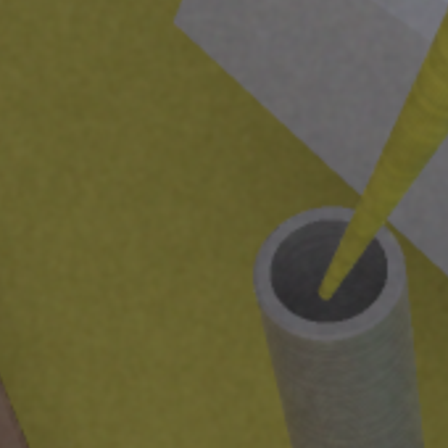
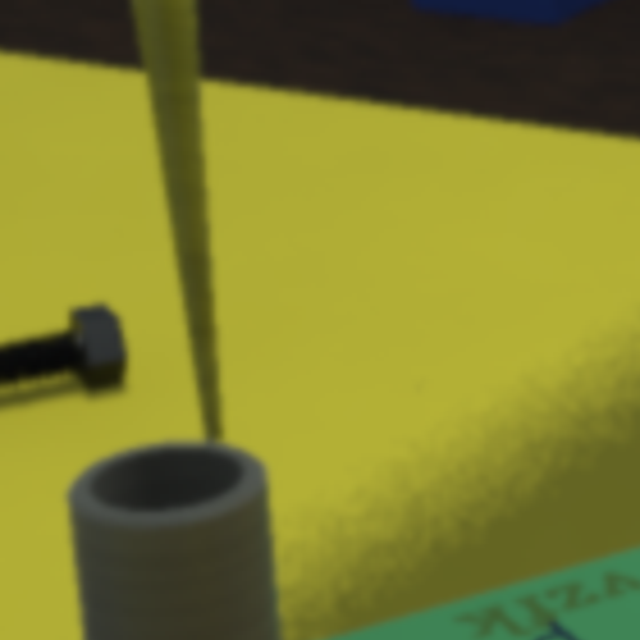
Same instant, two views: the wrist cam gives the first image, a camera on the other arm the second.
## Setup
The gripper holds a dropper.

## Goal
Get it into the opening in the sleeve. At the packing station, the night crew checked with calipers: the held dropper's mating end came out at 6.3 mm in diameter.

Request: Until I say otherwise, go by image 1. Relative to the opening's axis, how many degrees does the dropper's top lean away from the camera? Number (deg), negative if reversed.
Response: -5

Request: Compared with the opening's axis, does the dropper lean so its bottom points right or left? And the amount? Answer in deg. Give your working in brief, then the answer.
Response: Bottom at (325, 292)
30 mm back along its center line: (424, 122)
If it were straight, that would be at (292, 103)
The difference has a component of 127.4 px right
At about 13.27 px/mm, that's 127.4 / 13.27 = 9.6 mm
Its top leans asin(9.6 / 30) = 19° that way, so its bottom points left
Answer: 19 deg left

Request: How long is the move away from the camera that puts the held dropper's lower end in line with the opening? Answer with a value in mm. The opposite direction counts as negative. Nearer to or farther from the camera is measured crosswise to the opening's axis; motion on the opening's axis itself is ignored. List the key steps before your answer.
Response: Image 1: bottom at (325, 292), opening at (328, 270)
Image 2: bottom at (214, 440), opening at (167, 478)
Let g be the gap along the axis, d the offset away from image 1's camera, and s the offset to the right in image 1
s ≈ -0.7 mm
In image 1 it looks -1.8 mm out along the axis: 0.49 g + 0.87 d = -1.8
In image 2 it looks 2.2 mm out along the axis: 0.91 g - 0.12 d + 0.39 s = 2.2
Solving: g = 2.3 mm, d = -3.4 mm
Answer: +3.4
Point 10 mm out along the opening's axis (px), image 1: (319, 213)
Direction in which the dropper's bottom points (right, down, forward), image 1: [-0.32, 0.41, 0.86]
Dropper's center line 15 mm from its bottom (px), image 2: (190, 226)
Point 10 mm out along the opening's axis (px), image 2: (153, 345)
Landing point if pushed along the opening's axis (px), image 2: (217, 470)
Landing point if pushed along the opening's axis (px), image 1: (327, 304)
